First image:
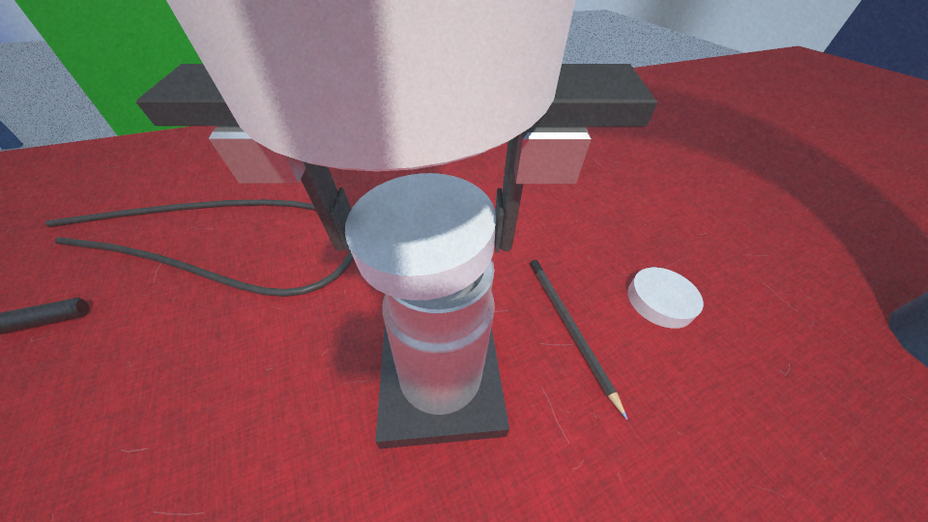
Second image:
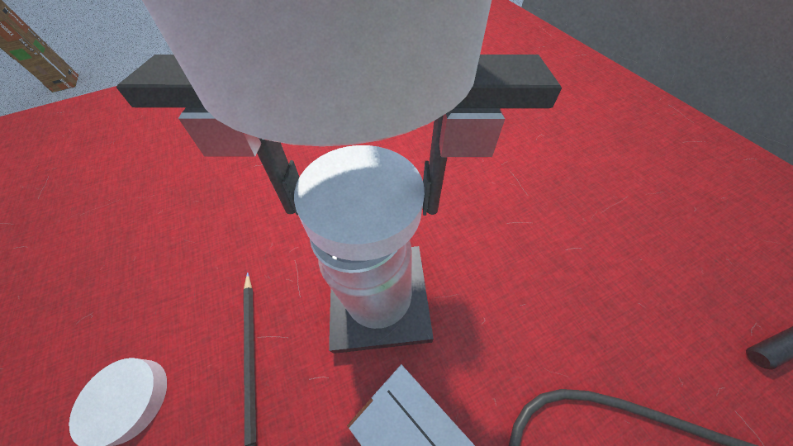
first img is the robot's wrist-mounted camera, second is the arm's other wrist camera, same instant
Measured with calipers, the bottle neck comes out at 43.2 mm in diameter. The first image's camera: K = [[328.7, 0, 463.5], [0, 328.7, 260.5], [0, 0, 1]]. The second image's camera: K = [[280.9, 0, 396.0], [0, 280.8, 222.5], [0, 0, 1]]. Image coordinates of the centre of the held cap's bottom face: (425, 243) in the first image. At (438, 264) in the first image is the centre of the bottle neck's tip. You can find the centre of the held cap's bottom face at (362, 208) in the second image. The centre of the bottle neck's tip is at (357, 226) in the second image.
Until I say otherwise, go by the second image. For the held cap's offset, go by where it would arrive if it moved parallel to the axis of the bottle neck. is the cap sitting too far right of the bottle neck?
yes
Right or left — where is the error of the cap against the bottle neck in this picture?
Right
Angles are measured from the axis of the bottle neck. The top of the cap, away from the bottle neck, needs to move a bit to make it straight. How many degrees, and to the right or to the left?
4° to the left
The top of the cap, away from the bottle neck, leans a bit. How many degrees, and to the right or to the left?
4° to the right
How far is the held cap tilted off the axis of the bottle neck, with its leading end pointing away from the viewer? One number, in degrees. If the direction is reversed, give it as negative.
-1
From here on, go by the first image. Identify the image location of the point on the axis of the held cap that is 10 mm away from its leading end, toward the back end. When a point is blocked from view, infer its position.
(421, 222)
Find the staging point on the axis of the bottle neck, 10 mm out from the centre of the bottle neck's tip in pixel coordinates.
(437, 245)
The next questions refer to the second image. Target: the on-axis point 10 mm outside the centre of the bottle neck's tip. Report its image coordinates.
(353, 214)
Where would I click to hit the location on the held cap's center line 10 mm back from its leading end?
(360, 192)
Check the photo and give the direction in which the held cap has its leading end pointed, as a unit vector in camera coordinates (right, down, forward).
[-0.02, 0.57, 0.82]
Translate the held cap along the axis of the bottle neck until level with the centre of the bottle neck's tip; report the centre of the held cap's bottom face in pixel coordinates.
(366, 224)
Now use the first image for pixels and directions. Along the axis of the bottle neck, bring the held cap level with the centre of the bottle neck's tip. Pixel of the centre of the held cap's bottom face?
(426, 266)
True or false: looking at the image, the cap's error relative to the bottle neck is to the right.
False
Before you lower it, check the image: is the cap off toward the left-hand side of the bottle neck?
Yes
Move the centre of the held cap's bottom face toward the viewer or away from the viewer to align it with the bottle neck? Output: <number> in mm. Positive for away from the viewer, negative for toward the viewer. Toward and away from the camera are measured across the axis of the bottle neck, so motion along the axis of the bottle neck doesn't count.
0.9
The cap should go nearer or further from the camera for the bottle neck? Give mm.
Further, 0.9 mm.
